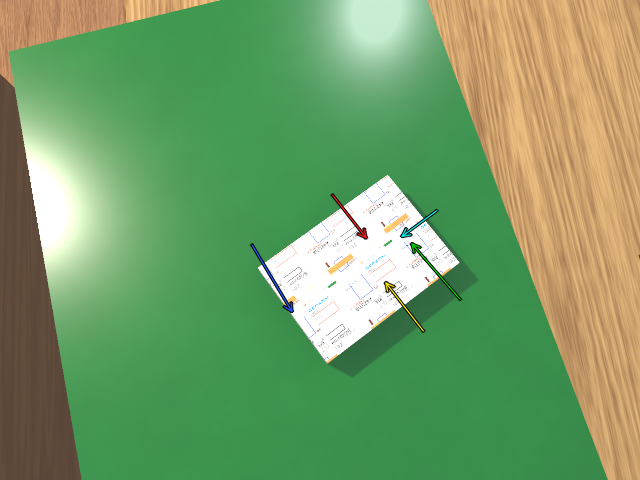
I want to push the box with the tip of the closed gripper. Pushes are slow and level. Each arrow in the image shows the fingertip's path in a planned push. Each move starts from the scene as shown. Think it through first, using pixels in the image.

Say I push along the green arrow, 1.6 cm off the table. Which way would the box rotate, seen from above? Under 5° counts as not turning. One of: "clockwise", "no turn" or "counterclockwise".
Center of mass: (357, 268)
Path: (460, 299) to (411, 243)
Looking along the push, its line passes 4.8 cm right of the center of mass.
Pushing on the right turns it counterclockwise.
Answer: counterclockwise

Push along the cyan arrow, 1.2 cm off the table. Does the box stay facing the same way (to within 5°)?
Center of mass: (357, 268)
Path: (436, 210) to (402, 236)
The line of the push goes through the center of mass.
That leaves almost no lever to turn it.
Answer: Yes.
